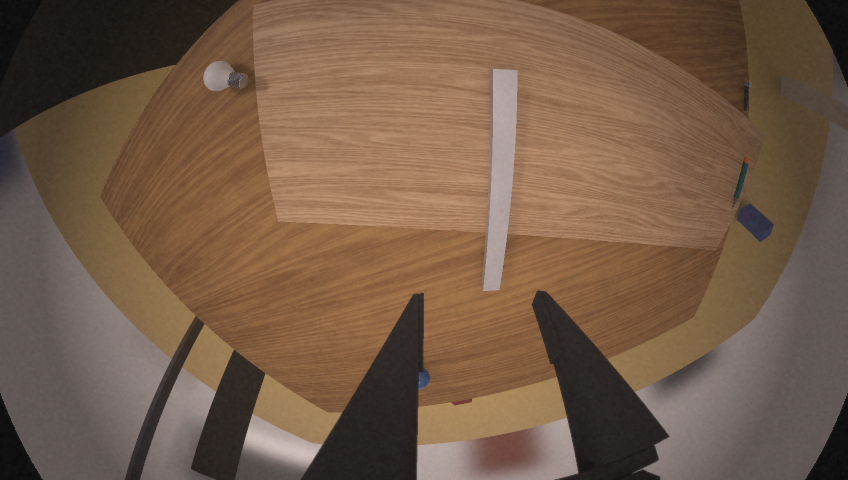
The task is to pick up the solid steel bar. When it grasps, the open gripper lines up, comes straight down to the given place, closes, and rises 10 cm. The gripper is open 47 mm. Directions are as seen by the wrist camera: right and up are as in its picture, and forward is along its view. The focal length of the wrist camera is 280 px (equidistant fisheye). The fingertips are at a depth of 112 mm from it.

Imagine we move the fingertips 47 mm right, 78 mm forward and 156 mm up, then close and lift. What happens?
It swings in the fingers, since they grip too far from its center of mass.

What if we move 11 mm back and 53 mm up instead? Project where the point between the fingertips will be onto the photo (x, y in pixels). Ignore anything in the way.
(486, 162)

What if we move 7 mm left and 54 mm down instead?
(460, 410)

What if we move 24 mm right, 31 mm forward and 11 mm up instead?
(513, 265)

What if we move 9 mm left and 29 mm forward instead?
(452, 287)

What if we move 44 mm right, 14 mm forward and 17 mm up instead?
(561, 254)

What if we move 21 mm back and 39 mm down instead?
(486, 407)

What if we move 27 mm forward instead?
(470, 288)

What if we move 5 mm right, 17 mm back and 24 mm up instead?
(505, 240)
